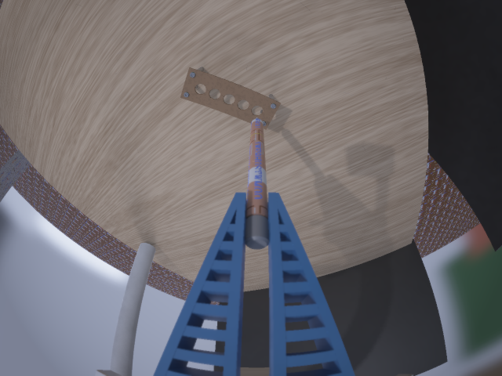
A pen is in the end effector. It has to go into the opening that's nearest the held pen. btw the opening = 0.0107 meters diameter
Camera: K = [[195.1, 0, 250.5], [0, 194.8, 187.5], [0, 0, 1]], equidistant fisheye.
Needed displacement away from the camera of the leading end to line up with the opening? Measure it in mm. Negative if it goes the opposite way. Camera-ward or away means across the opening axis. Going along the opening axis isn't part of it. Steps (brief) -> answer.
Leading end at [257, 118], opening at [257, 110]
Gap along the axis ≈ 18.8 mm
Pushed straight in, it lands at [257, 110]
Its miss has a component of 0.3 px towards the camera
Scale that way ≈ 0.94 px/mm
Offset = 0.3 / 0.94 = 0.3 mm
Final answer: 0.3
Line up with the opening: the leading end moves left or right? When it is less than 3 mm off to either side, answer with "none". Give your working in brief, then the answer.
Leading end at [257, 118], opening at [257, 110]
Gap along the axis ≈ 18.8 mm
Pushed straight in, it lands at [257, 110]
Its miss has a component of 0.2 px left
Scale that way ≈ 1.04 px/mm
Offset = 0.2 / 1.04 = 0.2 mm
Final answer: none
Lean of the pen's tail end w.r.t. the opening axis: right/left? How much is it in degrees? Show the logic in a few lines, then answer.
Leading end at [257, 118]
50 mm back along its center line: [257, 146]
If it were straight, that would be at [257, 147]
The difference has a component of 0.0 px right
At about 1.5 px/mm, that's 0.0 / 1.5 = 0.0 mm
Its tail end leans asin(0.0 / 50) = 0° that way
Final answer: 0°
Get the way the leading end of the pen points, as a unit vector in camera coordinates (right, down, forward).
[0.02, -0.69, 0.73]
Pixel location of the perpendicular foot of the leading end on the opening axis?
[257, 118]
